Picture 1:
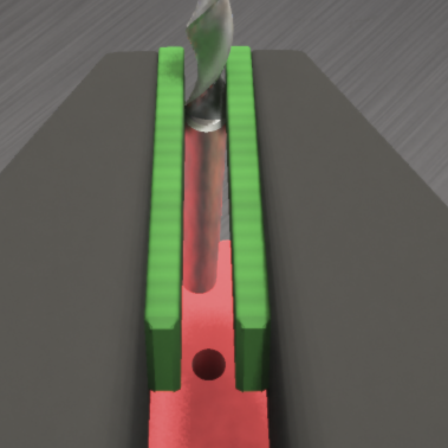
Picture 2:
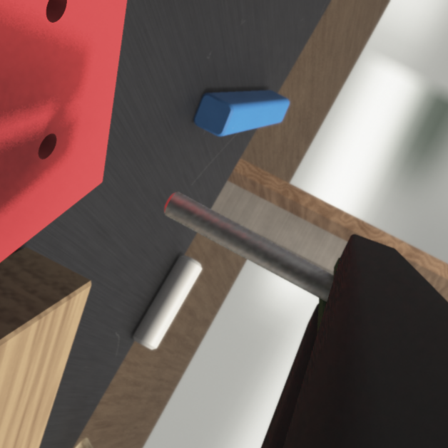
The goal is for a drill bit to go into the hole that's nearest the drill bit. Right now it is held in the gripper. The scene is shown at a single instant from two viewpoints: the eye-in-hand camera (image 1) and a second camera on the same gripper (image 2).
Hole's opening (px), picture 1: (208, 364)
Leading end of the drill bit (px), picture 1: (198, 279)
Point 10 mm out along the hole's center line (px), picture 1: (208, 321)
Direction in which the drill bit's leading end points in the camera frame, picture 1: [-0.01, 0.67, 0.74]
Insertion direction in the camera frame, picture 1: [0.02, 0.66, 0.75]
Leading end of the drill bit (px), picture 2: (169, 202)
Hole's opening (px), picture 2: (47, 146)
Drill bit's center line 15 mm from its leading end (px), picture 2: (268, 255)
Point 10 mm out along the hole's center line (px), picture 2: (112, 179)
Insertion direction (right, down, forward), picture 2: [-0.89, -0.46, 0.02]
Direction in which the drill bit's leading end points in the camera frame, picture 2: [-0.88, -0.47, -0.01]
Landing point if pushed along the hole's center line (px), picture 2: (48, 140)
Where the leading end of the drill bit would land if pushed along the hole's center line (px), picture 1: (200, 364)

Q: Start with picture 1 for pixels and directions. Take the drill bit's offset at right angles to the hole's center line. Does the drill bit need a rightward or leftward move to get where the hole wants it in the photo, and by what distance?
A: Rightward, 1 mm

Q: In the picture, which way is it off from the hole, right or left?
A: left

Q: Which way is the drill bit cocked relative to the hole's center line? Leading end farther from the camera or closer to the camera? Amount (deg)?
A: 1 deg closer
